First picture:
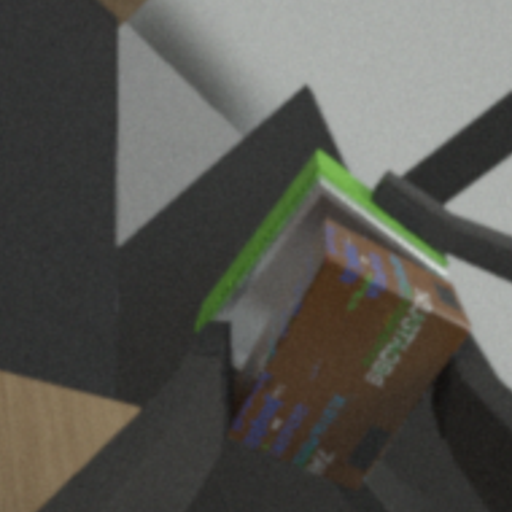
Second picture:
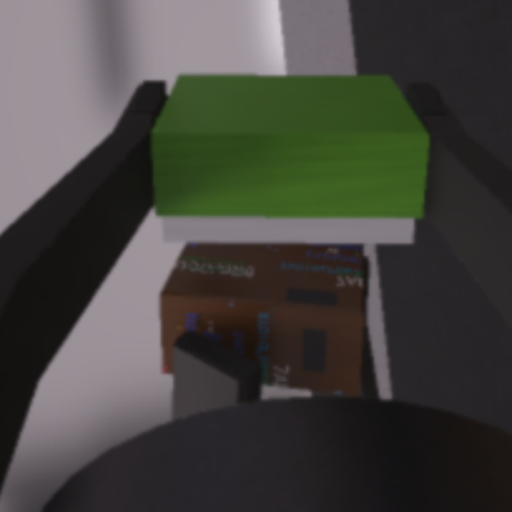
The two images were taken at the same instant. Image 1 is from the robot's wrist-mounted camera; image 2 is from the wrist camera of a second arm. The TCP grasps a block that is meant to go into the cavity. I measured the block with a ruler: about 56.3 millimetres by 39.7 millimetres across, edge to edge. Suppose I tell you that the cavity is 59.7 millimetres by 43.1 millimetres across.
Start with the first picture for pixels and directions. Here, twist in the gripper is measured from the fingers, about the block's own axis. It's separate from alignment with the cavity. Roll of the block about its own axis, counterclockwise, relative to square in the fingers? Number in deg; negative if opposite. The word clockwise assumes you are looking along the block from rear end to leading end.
-27

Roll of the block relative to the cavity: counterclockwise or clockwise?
counterclockwise

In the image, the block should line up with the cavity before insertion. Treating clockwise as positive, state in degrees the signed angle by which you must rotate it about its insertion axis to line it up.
+9°

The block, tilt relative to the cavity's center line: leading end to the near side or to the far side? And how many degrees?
0°

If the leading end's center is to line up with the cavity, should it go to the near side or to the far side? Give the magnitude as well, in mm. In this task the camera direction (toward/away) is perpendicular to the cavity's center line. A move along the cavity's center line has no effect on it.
1 mm to the far side

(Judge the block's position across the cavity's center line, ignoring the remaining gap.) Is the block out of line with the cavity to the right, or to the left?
right
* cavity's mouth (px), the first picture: (319, 310)
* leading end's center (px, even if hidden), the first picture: (339, 333)
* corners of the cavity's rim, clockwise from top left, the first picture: (321, 193), (435, 276), (317, 410), (207, 341)
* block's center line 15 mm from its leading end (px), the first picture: (341, 358)
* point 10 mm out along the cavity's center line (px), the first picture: (319, 324)
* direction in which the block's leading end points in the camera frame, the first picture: [-0.01, -0.44, 0.90]
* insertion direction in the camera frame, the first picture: [-0.01, -0.44, 0.90]
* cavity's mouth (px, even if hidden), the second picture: (284, 201)
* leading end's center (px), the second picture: (269, 261)
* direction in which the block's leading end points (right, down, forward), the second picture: [0.01, -0.95, -0.30]
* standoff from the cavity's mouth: 18 mm
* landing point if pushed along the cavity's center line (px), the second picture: (270, 206)
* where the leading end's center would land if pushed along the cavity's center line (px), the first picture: (337, 306)

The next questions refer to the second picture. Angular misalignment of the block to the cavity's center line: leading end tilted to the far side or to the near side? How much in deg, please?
0°
